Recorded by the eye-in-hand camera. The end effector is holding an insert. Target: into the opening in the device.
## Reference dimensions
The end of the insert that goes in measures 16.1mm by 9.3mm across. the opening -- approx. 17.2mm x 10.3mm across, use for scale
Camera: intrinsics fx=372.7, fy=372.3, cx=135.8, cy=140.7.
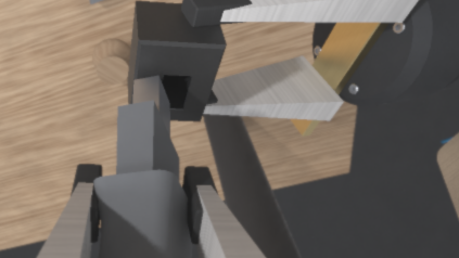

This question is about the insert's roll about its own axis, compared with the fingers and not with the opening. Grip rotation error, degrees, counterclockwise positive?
+20°

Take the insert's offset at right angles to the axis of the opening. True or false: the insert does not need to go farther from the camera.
False

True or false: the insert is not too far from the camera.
True

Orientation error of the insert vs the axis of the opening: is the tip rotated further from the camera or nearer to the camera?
nearer

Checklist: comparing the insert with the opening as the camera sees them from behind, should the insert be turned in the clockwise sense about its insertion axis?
Yes

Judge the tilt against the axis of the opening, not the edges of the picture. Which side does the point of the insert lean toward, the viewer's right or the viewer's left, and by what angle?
The viewer's right, 5°

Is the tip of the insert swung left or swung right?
It's swung right.

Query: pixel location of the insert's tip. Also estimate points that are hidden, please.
(152, 91)

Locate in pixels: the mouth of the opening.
(173, 93)

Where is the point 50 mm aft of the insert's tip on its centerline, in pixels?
(150, 219)

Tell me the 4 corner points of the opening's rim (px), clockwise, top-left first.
(164, 75), (191, 76), (182, 109), (157, 108)

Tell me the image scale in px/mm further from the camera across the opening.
1.9

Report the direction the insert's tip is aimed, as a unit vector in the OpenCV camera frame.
[0.04, -0.84, 0.54]

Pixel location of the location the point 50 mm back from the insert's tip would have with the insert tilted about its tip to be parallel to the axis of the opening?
(164, 211)

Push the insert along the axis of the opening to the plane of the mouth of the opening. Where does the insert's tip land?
(152, 86)
